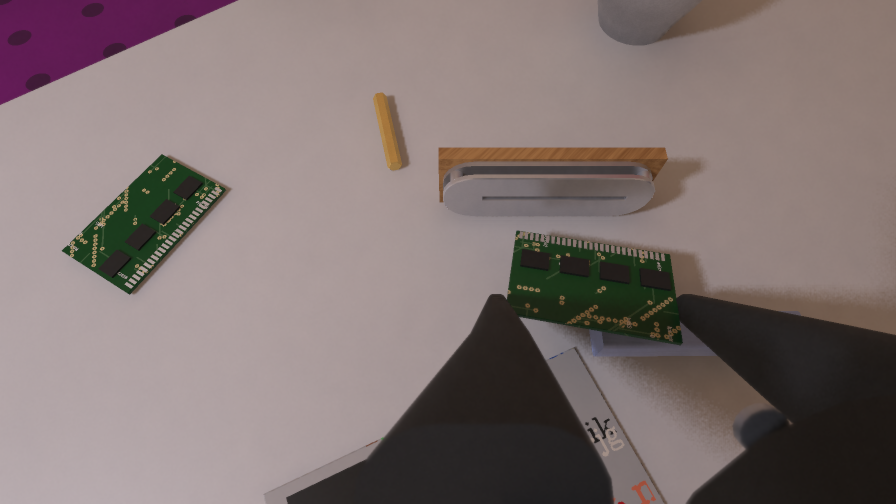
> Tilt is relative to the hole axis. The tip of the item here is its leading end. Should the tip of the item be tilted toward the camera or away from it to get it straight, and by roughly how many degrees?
Toward the camera, 17°
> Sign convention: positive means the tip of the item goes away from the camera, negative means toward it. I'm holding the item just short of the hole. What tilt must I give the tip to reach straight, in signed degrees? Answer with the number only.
-17
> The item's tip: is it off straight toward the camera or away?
Away, by 17°.
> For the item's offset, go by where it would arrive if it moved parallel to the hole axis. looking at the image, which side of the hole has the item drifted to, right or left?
right
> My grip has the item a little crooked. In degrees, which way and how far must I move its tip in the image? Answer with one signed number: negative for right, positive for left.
6°
